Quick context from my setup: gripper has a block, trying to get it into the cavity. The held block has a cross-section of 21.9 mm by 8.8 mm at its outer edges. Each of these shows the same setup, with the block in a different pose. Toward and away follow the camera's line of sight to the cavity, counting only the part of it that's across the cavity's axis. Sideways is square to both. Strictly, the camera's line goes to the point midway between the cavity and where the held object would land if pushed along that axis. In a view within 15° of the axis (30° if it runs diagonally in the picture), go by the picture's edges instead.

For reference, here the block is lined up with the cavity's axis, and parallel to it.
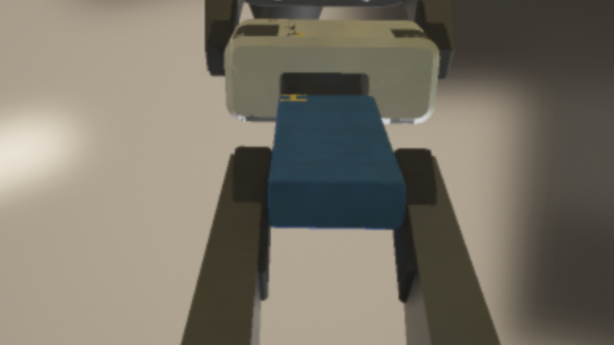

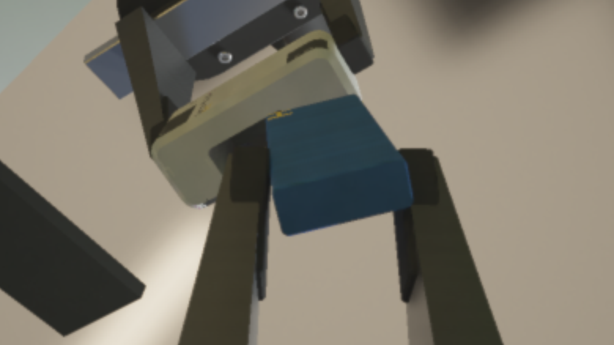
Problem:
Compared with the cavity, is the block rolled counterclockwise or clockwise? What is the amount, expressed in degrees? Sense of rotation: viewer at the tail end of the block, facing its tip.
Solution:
clockwise, 17.5°
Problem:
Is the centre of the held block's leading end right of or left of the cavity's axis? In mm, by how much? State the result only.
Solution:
right, 13.9 mm
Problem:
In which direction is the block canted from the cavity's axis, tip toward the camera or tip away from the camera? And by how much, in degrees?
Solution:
away, 3.6°

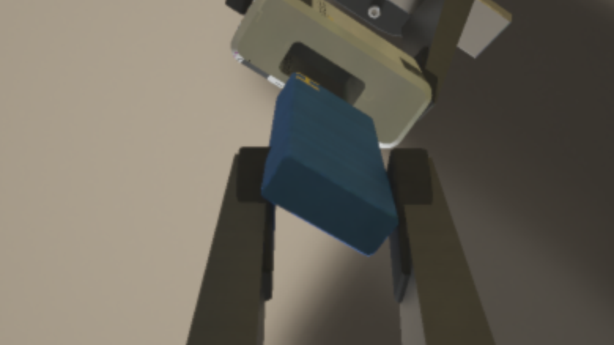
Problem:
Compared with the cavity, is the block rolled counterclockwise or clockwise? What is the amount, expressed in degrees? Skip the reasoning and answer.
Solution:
0.0°
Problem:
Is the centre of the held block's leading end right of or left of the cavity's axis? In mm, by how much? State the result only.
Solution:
right, 0.3 mm
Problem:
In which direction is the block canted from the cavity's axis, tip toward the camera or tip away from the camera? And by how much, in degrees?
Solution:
0.0°

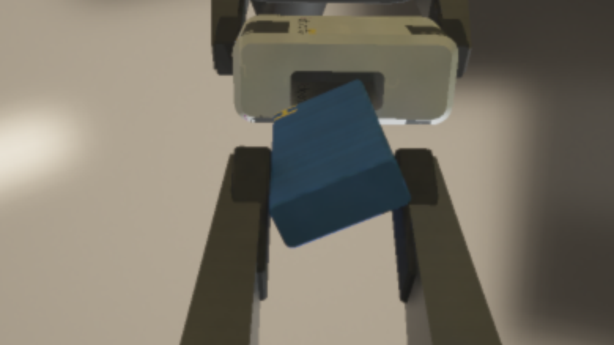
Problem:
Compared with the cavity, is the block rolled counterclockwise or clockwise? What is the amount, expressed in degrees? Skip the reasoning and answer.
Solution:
counterclockwise, 24.0°
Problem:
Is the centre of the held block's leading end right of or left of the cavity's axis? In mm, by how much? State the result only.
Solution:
left, 4.0 mm
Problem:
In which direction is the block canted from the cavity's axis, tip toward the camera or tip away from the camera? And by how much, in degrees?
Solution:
0.0°

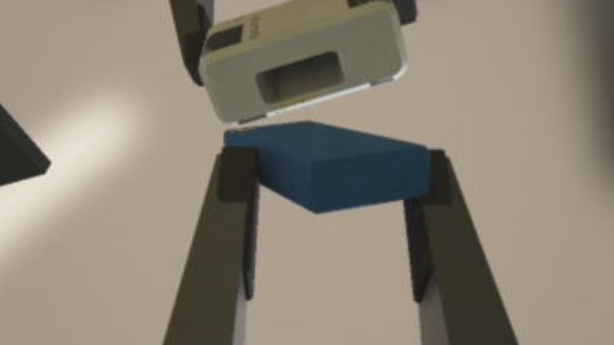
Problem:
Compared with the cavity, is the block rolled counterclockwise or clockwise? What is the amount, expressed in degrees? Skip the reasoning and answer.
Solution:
clockwise, 17.7°
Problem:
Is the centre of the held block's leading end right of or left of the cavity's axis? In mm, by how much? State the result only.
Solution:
left, 7.8 mm
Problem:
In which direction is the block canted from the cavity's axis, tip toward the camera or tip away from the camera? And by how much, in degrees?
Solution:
away, 19.8°

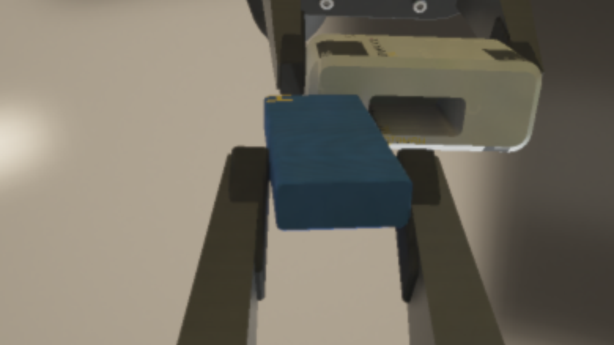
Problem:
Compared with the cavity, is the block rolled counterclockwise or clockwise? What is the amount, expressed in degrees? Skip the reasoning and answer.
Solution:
counterclockwise, 1.6°
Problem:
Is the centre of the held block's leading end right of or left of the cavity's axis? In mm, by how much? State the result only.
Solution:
left, 22.0 mm
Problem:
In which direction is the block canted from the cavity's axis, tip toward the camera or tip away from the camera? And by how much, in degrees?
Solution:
toward, 1.5°
